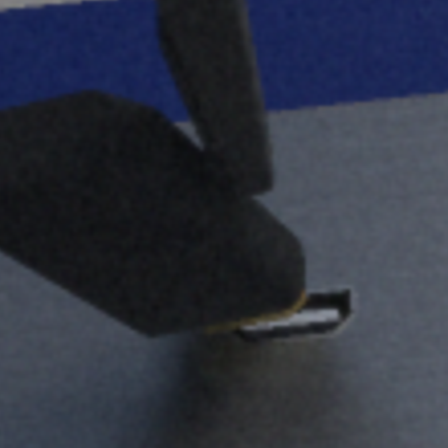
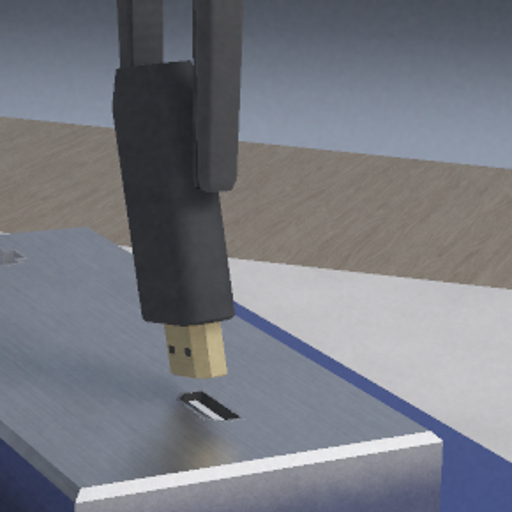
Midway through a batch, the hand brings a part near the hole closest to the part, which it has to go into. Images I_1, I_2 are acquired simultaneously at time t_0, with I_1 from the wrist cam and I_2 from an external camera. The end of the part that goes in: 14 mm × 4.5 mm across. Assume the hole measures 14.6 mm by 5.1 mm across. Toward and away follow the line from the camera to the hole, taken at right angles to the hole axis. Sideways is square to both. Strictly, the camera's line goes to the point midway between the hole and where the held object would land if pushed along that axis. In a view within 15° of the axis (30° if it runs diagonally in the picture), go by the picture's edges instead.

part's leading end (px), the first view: [249, 308]
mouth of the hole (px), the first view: [289, 316]
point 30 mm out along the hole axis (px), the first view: [245, 208]
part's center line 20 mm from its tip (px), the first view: [175, 253]
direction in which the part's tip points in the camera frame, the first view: [0.22, 0.32, 0.92]
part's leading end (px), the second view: [196, 374]
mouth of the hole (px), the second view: [206, 406]
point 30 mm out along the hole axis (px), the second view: [208, 224]
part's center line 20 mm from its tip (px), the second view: [179, 251]
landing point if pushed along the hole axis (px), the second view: [196, 399]
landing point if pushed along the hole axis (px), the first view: [255, 321]
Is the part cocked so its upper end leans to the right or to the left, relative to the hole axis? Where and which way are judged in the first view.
left
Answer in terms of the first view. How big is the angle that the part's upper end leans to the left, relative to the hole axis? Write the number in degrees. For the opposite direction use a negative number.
+13
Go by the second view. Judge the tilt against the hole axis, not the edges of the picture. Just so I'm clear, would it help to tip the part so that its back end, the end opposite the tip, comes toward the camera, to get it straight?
Yes
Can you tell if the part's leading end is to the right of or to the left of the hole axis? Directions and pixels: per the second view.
left
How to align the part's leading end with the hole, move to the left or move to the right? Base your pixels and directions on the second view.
right
